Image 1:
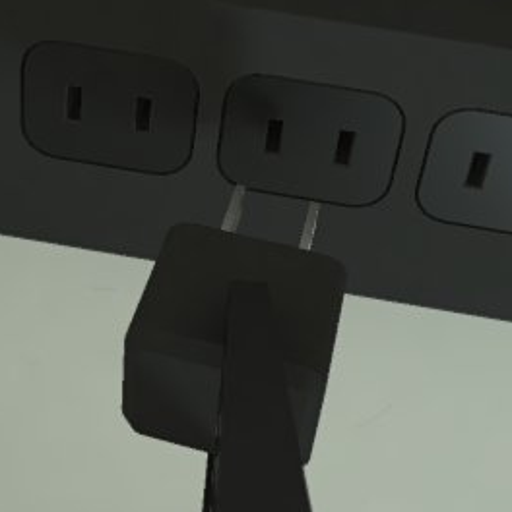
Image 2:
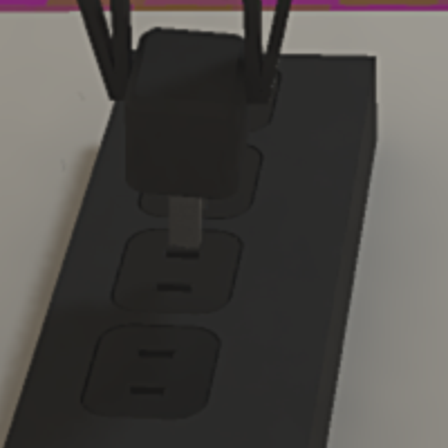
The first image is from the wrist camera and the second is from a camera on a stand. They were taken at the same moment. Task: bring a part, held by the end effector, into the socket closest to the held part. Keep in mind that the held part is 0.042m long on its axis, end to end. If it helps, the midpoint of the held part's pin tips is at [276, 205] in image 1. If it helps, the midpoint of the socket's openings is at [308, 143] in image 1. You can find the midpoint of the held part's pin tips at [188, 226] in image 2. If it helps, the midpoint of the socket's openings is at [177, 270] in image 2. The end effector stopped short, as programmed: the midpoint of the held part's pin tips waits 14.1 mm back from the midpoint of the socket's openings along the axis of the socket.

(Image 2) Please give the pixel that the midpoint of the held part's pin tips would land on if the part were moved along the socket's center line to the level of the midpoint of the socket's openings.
[192, 281]

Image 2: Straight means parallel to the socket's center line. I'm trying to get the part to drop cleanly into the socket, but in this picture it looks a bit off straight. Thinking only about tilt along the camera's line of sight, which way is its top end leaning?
Toward the camera

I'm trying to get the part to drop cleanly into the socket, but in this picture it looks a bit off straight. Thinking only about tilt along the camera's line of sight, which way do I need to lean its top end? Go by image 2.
Away from the camera

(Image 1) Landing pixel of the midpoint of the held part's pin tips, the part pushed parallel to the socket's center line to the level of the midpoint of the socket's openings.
[282, 156]

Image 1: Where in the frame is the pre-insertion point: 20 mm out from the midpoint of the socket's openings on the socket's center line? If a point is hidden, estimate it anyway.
[301, 215]

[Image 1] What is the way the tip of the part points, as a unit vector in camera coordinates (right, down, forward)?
[0.23, -0.54, 0.81]

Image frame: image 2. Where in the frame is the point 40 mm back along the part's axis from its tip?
[189, 71]

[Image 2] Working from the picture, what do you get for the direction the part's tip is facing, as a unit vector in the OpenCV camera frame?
[-0.03, 0.70, 0.71]

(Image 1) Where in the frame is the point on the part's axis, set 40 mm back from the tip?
[218, 403]

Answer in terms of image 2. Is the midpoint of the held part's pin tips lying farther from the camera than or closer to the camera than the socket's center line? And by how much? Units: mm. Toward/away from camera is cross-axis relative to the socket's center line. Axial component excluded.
closer, 5 mm

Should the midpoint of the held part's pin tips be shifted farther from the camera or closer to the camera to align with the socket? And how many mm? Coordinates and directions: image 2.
farther, 5 mm

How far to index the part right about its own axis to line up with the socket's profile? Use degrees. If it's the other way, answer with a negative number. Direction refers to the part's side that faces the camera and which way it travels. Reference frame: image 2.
-1

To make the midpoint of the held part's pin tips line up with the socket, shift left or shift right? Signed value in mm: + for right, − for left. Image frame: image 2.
-3

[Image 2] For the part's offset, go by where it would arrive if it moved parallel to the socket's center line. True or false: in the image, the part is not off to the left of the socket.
True

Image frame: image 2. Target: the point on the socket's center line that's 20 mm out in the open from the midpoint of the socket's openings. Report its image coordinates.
[171, 191]

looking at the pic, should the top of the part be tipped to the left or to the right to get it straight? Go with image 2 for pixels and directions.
left

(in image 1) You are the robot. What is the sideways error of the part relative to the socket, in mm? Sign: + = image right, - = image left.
-4 mm
